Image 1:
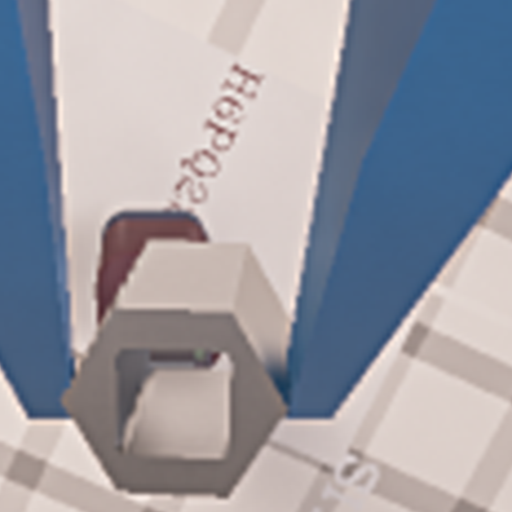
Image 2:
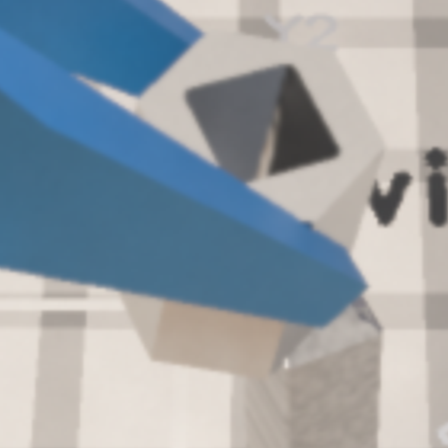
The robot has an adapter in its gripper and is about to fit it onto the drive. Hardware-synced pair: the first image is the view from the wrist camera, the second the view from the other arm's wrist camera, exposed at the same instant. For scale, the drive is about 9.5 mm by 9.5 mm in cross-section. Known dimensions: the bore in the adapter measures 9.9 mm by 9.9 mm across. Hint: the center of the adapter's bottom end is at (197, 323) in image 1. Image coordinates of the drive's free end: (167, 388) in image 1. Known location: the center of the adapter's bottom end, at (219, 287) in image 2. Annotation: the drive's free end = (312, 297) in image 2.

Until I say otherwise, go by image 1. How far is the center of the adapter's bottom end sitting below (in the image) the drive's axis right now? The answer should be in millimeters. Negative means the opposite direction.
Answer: -7.3
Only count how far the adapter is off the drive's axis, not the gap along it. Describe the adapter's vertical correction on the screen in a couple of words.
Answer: Move it down
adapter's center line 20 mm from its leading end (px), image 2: (255, 149)
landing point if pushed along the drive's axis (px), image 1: (197, 320)
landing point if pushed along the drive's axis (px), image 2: (220, 300)
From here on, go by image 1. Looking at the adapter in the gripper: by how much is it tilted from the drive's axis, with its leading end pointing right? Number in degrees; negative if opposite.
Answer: 8
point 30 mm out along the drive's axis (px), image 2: (314, 58)
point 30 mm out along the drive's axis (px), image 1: (176, 472)
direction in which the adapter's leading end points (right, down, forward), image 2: [-0.16, 0.57, 0.80]
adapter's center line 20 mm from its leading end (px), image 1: (177, 391)
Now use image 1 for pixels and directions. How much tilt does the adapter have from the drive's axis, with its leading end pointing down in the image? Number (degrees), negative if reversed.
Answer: -7
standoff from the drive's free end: 1.8 mm
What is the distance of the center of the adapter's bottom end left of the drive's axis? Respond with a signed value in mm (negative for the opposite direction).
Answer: -3.0
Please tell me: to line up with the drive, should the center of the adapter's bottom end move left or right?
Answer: left
